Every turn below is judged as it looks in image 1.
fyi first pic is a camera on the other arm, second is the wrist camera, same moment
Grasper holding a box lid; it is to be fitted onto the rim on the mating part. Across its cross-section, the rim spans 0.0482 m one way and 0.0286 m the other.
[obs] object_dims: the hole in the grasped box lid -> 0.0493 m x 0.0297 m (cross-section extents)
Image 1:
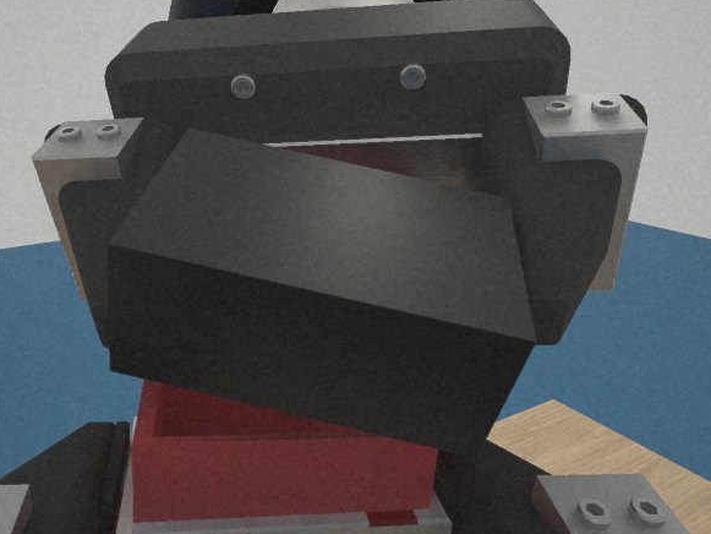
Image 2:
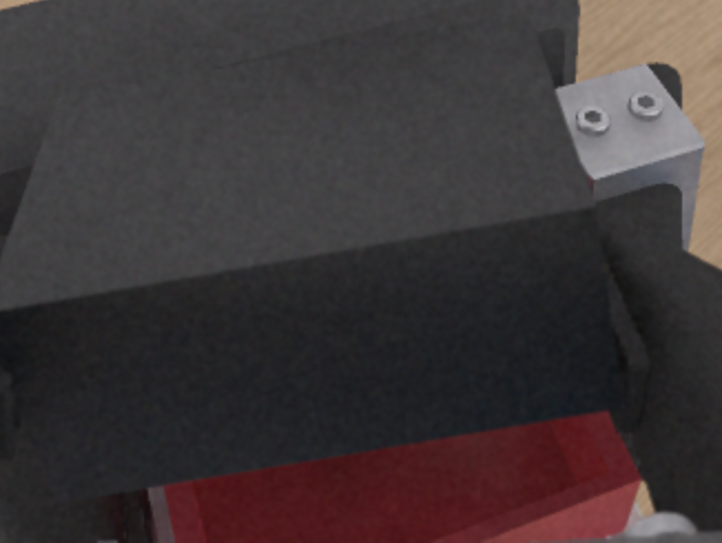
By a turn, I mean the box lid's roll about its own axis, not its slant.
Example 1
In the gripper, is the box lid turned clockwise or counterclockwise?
Clockwise
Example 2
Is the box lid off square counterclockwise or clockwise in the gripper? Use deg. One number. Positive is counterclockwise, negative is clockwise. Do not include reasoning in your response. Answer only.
-5
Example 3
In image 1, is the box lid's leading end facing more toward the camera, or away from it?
Away
